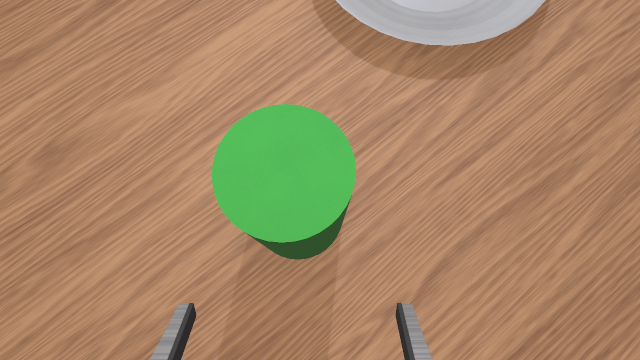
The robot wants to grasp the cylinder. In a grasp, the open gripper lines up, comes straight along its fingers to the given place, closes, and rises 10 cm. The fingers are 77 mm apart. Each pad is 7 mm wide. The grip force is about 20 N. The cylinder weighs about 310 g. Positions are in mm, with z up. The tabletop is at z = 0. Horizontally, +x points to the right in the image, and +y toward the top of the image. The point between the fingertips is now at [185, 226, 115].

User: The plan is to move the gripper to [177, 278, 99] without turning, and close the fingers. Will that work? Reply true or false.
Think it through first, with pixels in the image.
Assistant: Open fingertips: [199, 189] and [366, 189]
Their height above the table: 99 mm
Way in: clear.
The fingers overlap it by 19 mm from their tips.
Width at the pads: 61 mm
Once gripped, the pads press on it about 5° from head-on.
Weight: about 310 g
Center of mass: [292, 197]
The pads can hold that.
Answer: true
